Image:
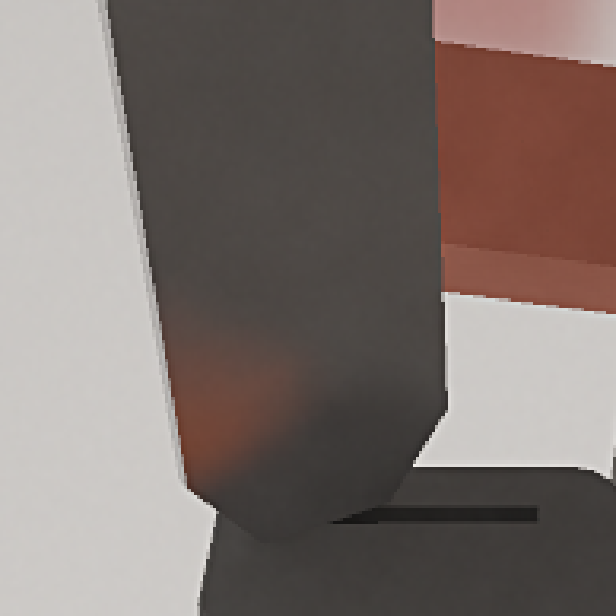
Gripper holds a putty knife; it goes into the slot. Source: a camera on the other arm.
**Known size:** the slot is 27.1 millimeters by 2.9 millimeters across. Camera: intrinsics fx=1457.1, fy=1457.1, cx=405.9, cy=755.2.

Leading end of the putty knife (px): (325, 521)
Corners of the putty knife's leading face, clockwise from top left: (259, 539), (384, 498), (389, 503), (263, 544)
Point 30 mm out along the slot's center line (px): (390, 193)
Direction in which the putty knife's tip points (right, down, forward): [0.05, 0.76, 0.64]
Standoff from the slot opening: 0.4 mm
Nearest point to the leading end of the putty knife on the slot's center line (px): (395, 511)
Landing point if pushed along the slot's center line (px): (325, 525)
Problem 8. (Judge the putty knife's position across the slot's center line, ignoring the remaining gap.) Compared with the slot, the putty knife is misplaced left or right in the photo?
Left
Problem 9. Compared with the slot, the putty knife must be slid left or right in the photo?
Right
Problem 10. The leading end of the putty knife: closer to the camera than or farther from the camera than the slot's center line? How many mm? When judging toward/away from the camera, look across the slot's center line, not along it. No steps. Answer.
1.5 mm closer
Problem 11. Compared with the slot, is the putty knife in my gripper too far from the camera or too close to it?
It's too close to the camera.
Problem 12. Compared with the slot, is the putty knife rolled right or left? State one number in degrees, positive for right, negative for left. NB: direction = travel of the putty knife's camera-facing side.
29.4
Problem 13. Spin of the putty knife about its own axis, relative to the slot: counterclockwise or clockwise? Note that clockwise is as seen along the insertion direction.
Counterclockwise
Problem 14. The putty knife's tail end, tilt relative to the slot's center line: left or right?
Left
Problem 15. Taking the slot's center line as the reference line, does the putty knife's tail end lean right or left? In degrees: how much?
2.5° left
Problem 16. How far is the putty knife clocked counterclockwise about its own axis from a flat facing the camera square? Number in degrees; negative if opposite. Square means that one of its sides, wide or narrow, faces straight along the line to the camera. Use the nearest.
23.6
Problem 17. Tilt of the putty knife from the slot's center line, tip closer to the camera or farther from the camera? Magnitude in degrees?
0.1° closer
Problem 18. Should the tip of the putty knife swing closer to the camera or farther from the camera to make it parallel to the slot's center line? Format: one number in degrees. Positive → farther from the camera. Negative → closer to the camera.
0.1
